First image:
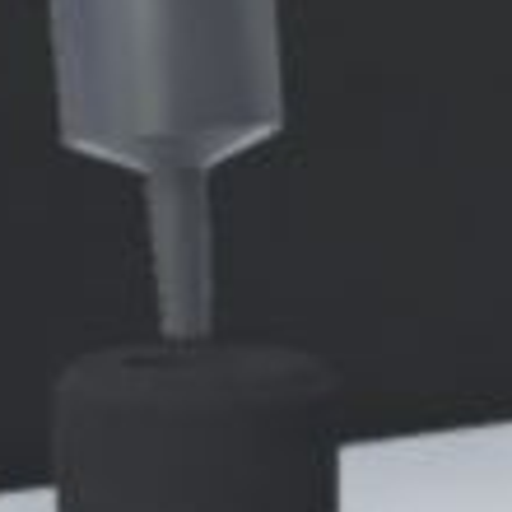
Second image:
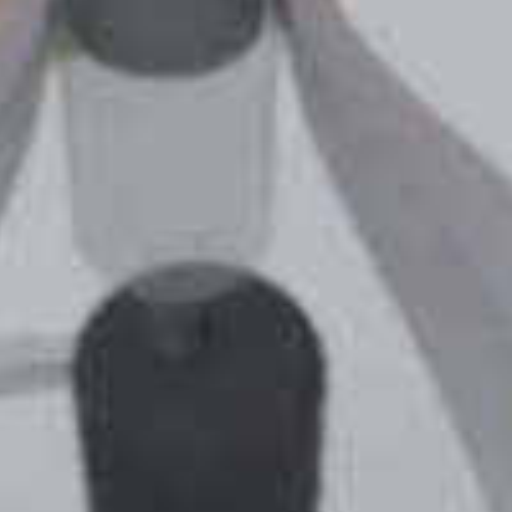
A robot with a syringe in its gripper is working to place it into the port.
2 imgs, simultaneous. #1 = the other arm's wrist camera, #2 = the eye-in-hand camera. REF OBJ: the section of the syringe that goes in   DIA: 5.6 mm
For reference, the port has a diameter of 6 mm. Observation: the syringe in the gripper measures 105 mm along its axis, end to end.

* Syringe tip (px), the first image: (188, 335)
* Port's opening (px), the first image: (152, 361)
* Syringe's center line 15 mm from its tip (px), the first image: (175, 172)
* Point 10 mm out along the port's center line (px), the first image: (151, 255)
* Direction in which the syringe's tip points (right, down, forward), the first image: [0.08, 0.98, 0.19]
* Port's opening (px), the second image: (183, 322)
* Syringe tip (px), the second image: (176, 338)
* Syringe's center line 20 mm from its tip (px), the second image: (172, 209)
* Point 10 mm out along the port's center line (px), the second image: (180, 268)
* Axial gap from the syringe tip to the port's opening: 2.6 mm
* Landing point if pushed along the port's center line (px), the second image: (177, 351)
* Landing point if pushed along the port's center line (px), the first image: (188, 363)
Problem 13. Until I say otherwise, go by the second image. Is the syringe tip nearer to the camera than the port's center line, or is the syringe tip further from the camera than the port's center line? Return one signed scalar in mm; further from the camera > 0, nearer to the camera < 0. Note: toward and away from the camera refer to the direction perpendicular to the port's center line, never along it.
-3.6
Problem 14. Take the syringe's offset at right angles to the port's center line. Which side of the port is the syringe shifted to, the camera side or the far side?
The camera side, 3.6 mm.
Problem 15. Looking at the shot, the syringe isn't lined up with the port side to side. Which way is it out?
Left
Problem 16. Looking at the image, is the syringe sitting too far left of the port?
Yes
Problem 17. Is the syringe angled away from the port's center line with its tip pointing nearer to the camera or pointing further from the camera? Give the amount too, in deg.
4.5° nearer
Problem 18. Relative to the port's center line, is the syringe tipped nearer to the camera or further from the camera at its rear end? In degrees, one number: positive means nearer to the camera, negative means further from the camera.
-4.5
